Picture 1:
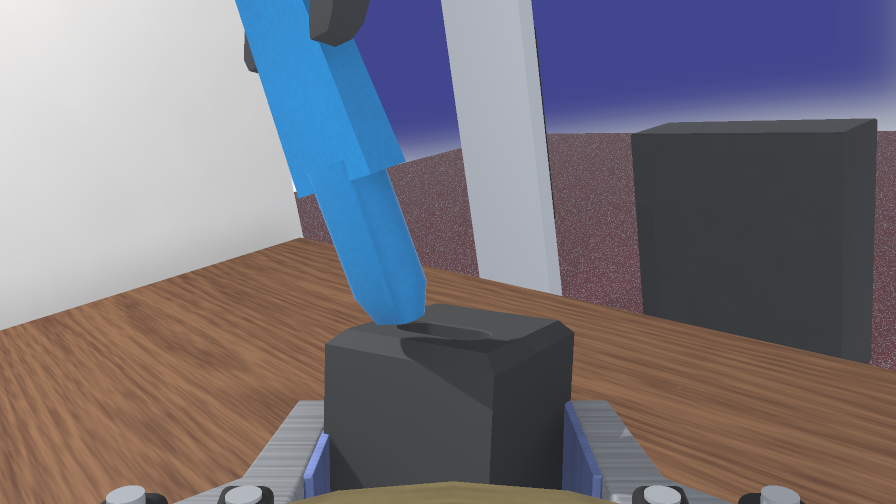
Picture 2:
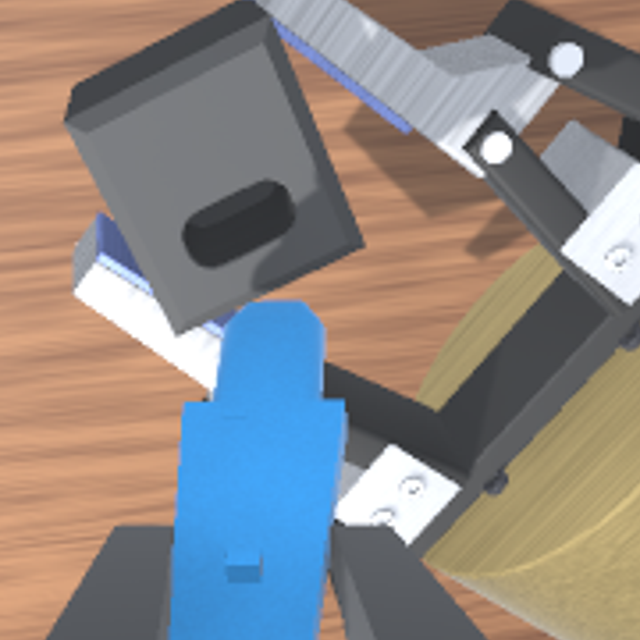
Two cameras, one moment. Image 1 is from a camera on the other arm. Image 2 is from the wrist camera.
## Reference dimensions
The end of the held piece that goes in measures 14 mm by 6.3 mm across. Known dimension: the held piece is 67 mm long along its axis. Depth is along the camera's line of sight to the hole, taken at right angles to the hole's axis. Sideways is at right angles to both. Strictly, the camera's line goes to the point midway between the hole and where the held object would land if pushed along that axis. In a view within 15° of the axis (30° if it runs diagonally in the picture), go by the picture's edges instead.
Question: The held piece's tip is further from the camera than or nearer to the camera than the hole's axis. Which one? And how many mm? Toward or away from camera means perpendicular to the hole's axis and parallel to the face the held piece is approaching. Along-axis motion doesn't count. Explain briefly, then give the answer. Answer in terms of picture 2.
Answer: Picture 2: tip at (276, 312), hole at (239, 224)
Picture 1: tip at (400, 318), hole at (443, 330)
Let g be the gap along the axis, d the offset away from picture 2's camera, and s the offset to the right in picture 2
s ≈ 0.6 mm
In picture 2 it looks 13.1 mm out along the axis: 0.27 g + 0.96 d - 0.01 s = 13.1
In picture 1 it looks 1.4 mm out along the axis: 0.97 g - 0.18 d - 0.13 s = 1.4
Solving: g = 3.9 mm, d = 12.6 mm
So: Further, 12.6 mm
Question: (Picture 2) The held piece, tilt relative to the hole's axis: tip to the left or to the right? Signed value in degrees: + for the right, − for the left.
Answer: 16
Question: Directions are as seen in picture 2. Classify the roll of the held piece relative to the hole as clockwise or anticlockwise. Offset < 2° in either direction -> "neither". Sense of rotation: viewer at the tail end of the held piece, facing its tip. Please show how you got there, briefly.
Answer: Across its tip, its midline runs from (243, 313) to (309, 312)
Matched to the hole, that would run from (246, 322) to (307, 303)
So it's rolled about 19° clockwise
So: Clockwise
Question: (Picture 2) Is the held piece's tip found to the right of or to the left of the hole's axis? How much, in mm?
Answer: Right, 0.6 mm
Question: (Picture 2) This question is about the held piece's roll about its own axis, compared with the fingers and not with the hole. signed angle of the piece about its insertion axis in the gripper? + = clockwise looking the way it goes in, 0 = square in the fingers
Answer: -6°
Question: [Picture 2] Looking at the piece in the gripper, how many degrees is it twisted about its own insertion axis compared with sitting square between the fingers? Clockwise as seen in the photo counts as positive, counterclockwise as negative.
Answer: -6°
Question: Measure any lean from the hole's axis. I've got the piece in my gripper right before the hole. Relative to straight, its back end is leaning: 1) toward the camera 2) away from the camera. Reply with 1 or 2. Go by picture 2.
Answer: 2
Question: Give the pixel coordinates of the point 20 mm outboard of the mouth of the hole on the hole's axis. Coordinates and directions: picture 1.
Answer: (448, 209)
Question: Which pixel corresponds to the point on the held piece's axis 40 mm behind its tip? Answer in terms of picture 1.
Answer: (303, 57)
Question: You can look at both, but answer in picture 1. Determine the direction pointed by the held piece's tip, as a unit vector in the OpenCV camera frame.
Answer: [0.33, 0.93, 0.15]
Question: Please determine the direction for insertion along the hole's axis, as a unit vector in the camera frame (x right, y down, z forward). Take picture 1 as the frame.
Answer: [-0.04, 0.99, 0.11]
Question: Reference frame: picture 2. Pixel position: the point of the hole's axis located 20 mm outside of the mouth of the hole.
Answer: (255, 267)
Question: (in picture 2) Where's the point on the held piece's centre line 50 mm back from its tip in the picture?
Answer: (246, 597)
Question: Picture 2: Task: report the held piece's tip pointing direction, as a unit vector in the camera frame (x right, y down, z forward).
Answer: [0.10, -0.73, 0.67]
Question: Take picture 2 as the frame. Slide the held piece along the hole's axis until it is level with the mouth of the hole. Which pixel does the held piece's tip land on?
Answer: (273, 303)
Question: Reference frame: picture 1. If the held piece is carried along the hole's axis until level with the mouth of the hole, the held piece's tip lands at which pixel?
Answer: (399, 344)
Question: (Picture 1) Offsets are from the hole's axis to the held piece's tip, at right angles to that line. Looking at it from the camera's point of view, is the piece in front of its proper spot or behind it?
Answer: front
